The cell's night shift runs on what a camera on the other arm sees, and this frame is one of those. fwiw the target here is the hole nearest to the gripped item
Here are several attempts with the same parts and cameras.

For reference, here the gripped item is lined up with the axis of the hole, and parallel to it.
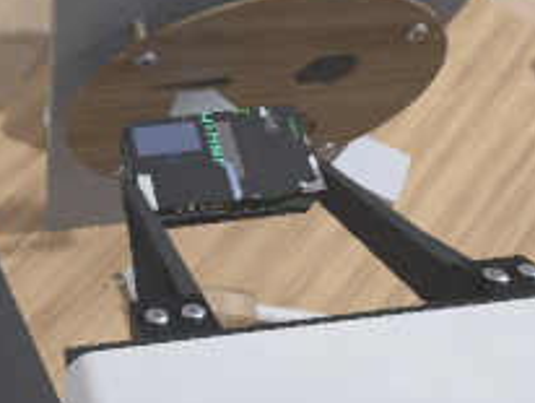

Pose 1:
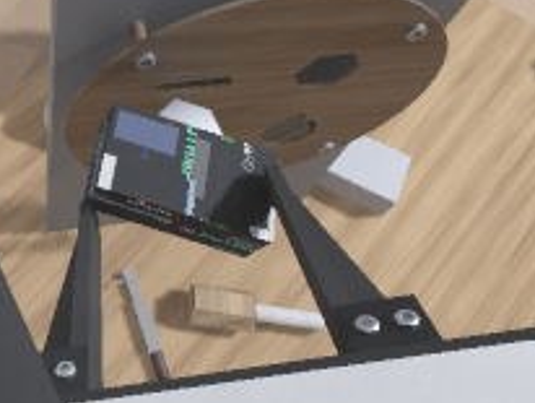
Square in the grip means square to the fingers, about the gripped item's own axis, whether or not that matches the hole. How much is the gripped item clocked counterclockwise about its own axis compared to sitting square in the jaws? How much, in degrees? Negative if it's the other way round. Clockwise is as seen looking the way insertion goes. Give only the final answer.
-28

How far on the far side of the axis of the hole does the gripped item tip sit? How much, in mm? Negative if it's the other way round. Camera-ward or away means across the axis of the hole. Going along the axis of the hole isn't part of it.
0.9
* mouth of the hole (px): (192, 86)
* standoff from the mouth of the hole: 7.1 mm
